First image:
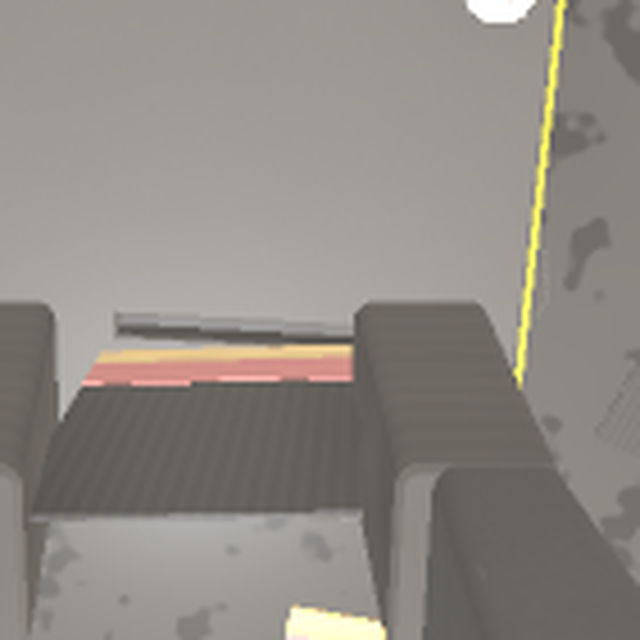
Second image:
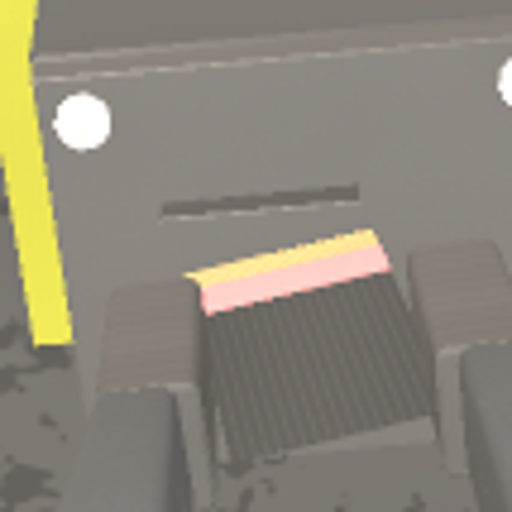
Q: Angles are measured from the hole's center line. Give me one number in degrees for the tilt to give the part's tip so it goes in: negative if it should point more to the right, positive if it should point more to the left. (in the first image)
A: +5°

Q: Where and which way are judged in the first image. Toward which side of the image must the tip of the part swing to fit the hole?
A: Left

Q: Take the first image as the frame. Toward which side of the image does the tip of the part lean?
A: Right

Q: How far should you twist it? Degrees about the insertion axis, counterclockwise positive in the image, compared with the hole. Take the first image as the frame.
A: -6

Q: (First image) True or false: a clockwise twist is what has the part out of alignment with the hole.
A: False

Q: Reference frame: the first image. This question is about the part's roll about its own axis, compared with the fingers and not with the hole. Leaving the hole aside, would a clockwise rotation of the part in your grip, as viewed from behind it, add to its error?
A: No

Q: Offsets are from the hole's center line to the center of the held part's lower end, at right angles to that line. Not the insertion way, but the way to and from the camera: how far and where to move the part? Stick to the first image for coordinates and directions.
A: 2 mm farther from the camera

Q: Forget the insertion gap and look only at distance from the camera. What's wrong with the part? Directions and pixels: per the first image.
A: Too close to the camera.

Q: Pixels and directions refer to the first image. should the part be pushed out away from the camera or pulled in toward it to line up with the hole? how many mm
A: pushed out away from the camera, 2 mm

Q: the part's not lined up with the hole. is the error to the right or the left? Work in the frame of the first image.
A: to the left
